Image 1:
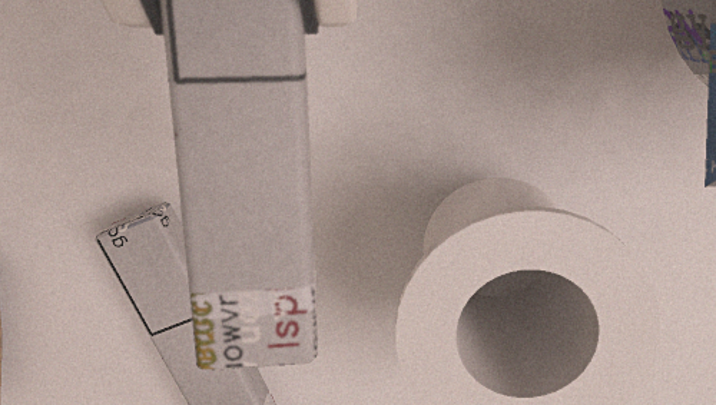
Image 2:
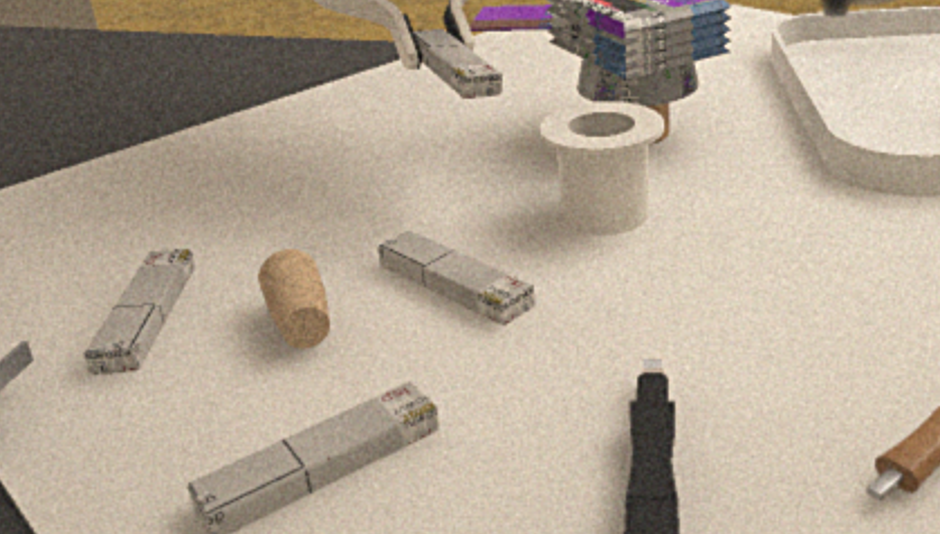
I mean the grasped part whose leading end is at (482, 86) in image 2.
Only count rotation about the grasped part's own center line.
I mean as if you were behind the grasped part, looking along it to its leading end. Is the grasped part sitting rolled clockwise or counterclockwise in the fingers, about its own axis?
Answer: Counterclockwise
